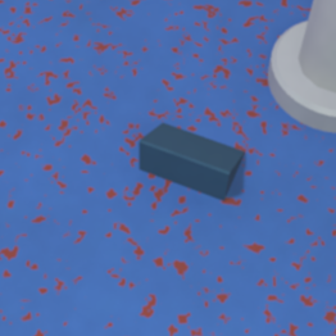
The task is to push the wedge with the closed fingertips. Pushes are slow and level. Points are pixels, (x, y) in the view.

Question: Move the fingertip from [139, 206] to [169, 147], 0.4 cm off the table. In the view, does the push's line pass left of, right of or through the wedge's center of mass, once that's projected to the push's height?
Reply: Left of it

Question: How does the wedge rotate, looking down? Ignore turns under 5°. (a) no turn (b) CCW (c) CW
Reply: c
